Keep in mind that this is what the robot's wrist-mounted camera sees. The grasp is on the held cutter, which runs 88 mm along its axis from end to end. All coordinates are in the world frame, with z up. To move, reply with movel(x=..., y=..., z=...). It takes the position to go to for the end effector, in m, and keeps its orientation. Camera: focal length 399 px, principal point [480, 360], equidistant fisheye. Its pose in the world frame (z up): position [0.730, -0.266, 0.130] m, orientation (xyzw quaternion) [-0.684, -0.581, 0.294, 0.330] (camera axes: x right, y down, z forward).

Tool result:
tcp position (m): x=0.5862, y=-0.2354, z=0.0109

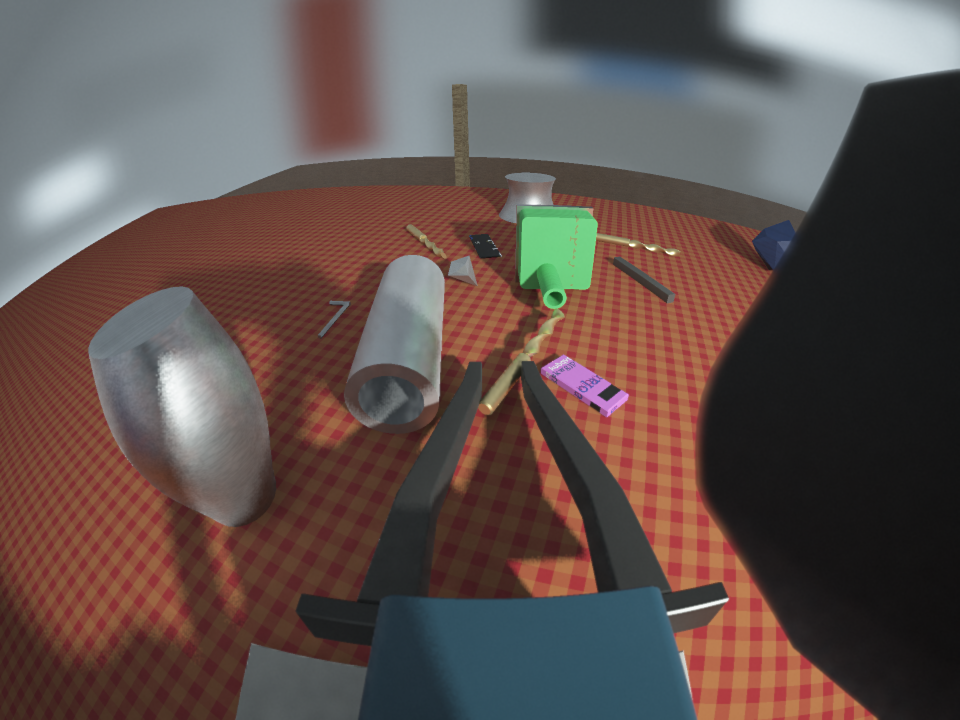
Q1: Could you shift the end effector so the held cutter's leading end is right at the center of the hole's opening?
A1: movel(x=0.5790, y=-0.2367, z=0.0168)
